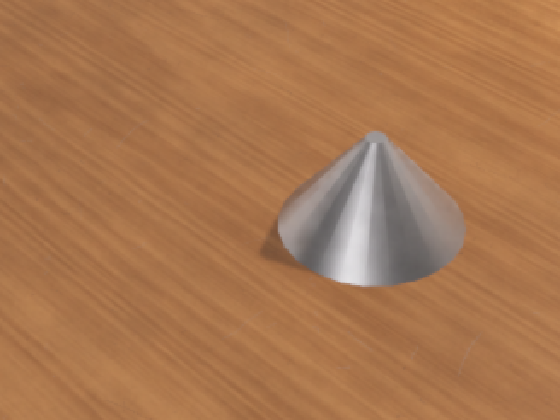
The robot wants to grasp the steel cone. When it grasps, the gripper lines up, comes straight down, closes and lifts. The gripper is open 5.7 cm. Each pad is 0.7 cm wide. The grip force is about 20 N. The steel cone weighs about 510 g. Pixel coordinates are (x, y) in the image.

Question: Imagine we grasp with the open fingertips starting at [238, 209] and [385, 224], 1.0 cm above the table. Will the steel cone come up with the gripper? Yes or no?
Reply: No
